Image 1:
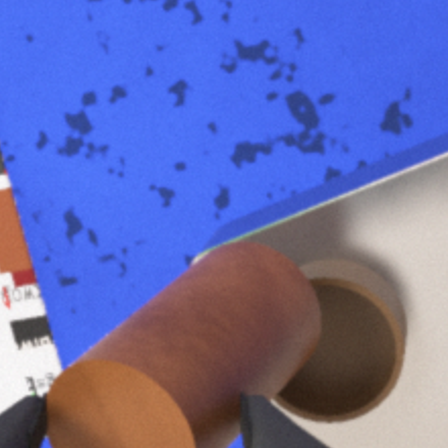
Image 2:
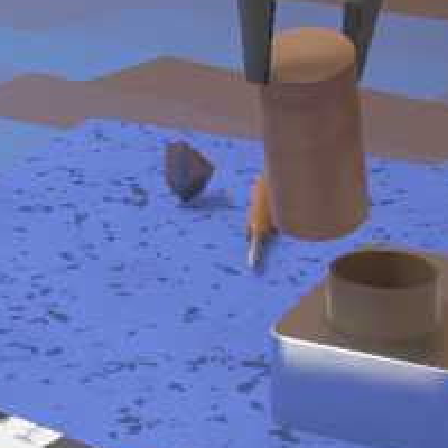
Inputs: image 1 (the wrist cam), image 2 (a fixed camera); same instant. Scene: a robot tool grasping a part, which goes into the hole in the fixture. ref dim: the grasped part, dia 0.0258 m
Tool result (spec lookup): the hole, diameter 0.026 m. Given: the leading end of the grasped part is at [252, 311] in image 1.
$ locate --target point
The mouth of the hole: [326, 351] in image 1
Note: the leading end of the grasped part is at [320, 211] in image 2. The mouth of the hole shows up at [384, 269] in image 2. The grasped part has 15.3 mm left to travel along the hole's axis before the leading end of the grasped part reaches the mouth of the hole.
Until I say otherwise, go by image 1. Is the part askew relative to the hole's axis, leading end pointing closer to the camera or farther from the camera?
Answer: closer
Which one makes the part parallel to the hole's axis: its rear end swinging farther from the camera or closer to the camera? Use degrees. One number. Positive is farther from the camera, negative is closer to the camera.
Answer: -13
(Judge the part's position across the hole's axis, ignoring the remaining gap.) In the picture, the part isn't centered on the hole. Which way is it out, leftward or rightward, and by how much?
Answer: Leftward, 15.2 mm
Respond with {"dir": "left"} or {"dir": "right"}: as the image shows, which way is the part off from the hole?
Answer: {"dir": "left"}
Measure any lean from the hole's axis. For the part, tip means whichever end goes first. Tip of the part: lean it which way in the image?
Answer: Left
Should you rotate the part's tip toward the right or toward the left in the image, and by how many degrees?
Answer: Toward the left, 12°
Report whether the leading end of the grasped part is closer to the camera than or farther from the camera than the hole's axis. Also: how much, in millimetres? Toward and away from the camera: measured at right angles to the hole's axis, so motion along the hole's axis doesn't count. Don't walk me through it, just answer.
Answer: closer, 7.4 mm
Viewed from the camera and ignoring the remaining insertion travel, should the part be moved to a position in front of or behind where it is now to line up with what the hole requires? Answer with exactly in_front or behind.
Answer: behind
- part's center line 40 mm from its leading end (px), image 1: [144, 414]
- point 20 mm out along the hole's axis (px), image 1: [315, 388]
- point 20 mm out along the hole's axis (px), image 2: [386, 195]
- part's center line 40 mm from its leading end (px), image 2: [306, 81]
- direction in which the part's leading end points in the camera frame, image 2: [0.13, 0.88, 0.45]
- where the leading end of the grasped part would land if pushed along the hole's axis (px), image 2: [319, 266]
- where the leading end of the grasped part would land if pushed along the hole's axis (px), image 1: [265, 287]
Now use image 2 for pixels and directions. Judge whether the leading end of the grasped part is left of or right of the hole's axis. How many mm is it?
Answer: left, 16.9 mm
